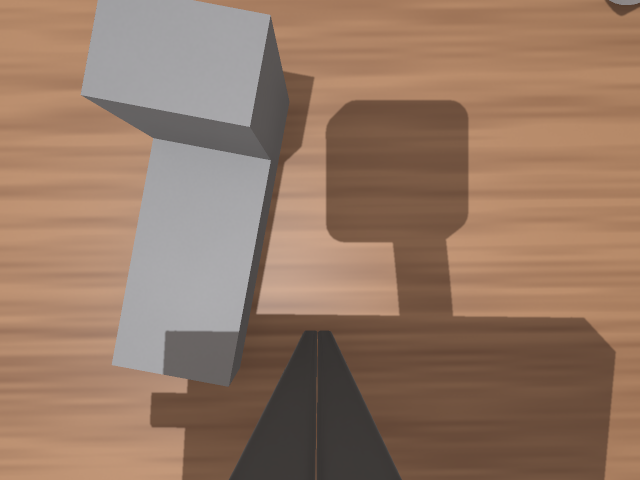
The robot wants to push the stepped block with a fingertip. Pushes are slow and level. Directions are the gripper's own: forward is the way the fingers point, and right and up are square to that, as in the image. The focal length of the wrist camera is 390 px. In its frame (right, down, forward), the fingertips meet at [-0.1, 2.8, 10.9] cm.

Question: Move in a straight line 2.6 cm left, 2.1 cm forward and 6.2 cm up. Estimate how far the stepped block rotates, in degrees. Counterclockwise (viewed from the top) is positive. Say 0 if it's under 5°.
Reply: 14

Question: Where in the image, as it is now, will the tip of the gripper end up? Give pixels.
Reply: [226, 105]

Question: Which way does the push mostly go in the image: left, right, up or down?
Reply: up

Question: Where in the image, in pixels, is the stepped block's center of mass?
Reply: [204, 183]

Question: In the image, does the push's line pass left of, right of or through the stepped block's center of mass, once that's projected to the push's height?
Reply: Right of it
